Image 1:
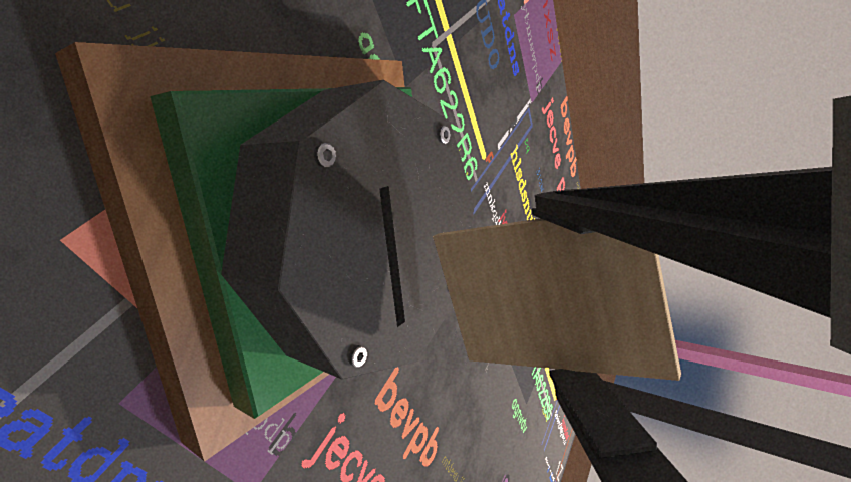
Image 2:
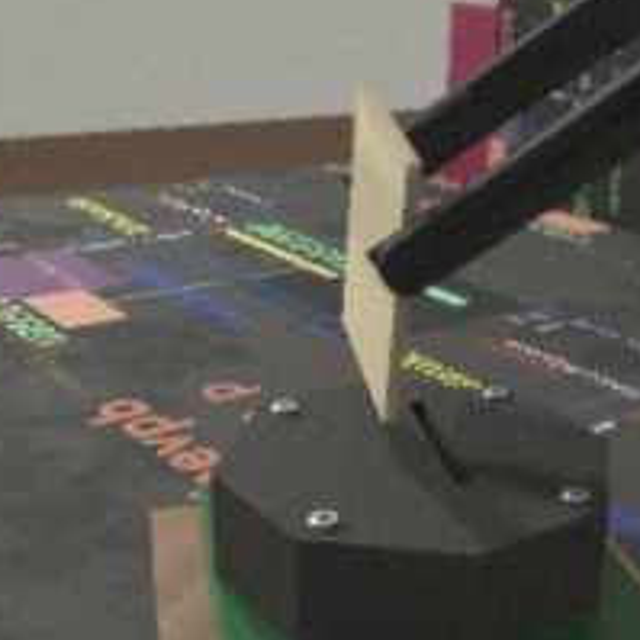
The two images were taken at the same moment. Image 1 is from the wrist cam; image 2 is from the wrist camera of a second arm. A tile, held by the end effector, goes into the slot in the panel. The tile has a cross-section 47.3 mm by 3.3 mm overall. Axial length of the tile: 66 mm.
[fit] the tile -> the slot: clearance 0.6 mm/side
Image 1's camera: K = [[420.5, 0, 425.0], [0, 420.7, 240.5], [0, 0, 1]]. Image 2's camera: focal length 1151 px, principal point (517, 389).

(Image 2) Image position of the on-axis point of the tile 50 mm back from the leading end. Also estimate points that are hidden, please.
(382, 187)
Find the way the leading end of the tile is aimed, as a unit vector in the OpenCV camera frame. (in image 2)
[-0.14, 0.83, 0.55]
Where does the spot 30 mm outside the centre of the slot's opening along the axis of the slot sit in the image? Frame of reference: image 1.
(472, 271)
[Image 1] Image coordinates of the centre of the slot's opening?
(393, 259)
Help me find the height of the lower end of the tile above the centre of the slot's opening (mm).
12.9 mm
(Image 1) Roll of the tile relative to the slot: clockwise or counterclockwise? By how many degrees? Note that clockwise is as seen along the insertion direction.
Counterclockwise, 2 deg
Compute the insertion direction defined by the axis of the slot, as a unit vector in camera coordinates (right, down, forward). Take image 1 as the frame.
[-0.81, -0.10, 0.58]
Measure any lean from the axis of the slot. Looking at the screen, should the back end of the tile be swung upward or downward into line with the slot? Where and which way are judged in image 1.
downward
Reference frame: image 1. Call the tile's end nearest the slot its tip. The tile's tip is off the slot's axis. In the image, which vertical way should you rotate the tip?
Up
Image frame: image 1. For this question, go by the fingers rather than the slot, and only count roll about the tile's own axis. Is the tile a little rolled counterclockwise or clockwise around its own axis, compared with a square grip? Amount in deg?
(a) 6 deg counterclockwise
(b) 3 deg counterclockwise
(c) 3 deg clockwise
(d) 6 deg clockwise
a
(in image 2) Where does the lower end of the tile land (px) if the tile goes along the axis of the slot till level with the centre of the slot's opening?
(367, 415)
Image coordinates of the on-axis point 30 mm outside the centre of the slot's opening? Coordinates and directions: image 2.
(443, 325)
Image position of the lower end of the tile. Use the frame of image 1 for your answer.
(453, 298)
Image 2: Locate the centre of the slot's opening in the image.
(438, 440)
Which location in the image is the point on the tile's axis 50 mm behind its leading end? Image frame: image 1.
(598, 295)
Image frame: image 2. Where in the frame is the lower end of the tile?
(368, 369)
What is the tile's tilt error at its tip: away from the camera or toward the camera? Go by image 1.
The tip is off by 6° away from the camera.
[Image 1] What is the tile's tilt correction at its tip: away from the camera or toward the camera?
The tip needs 6° toward the camera.
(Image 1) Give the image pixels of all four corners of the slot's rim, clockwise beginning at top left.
(379, 188), (388, 185), (405, 322), (397, 327)
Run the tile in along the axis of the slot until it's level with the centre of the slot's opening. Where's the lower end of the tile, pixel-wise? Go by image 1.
(423, 292)
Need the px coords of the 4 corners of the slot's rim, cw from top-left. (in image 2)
(407, 402), (424, 401), (475, 482), (456, 484)
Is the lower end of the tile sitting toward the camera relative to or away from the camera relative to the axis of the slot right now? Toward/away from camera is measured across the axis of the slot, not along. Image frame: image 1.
Away
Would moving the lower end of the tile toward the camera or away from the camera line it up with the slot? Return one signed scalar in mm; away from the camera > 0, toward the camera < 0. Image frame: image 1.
-20.9
